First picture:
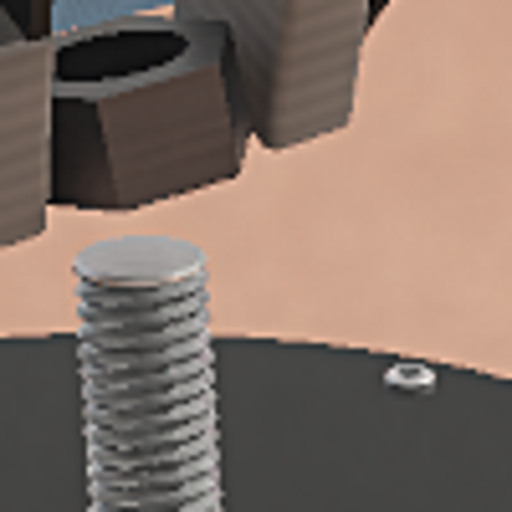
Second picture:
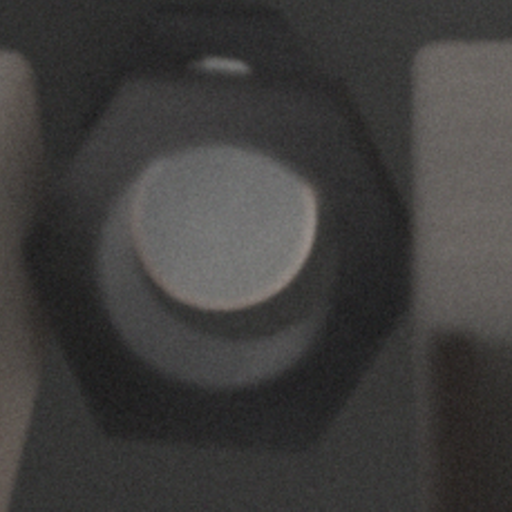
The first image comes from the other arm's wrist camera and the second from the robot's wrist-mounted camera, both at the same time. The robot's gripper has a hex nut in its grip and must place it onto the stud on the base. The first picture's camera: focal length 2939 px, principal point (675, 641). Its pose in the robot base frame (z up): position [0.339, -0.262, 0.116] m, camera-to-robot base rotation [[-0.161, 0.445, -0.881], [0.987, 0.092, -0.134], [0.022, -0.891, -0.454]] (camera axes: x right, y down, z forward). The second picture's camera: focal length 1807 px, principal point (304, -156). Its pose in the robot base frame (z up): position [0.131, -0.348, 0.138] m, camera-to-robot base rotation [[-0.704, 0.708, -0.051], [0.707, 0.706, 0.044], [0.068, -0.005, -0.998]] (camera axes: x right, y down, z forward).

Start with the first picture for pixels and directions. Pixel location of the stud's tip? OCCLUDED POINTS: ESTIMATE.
(140, 255)

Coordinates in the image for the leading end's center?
(138, 167)

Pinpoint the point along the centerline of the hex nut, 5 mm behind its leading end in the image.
(123, 102)

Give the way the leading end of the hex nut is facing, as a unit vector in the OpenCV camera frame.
[0.11, 0.86, 0.50]

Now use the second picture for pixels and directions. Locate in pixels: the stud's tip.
(224, 218)

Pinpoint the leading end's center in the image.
(239, 232)

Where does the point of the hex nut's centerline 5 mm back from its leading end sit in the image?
(227, 251)

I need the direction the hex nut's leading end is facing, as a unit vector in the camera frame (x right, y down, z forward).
[0.07, 0.04, 1.00]

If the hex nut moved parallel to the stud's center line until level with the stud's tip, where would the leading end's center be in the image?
(235, 206)

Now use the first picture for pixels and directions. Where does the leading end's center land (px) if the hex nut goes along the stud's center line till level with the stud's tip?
(143, 251)

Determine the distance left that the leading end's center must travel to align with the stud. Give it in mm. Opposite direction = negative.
0

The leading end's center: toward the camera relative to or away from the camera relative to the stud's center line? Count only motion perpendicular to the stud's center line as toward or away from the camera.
away

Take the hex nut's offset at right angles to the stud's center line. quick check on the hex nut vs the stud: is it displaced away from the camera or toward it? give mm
away from the camera, 1 mm

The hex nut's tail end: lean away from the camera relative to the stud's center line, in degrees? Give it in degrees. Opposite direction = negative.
-2

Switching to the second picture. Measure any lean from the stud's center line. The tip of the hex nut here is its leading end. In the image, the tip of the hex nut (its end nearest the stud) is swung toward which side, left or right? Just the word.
right

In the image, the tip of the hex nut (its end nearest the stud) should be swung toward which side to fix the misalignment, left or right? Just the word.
left
